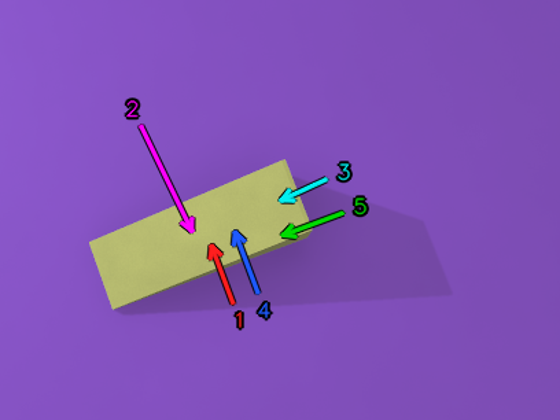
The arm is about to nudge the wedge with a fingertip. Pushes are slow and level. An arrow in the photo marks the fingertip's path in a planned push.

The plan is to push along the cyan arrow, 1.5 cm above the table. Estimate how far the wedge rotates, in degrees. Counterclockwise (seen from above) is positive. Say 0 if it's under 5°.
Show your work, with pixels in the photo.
The push goes from [325, 179] to [281, 200].
In the photo, it goes mostly left.
The center of mass is at [224, 227].
The push's line passes through the center of mass.
Pushing left, through the center of mass, slides it with almost no turn.
Answer: 0
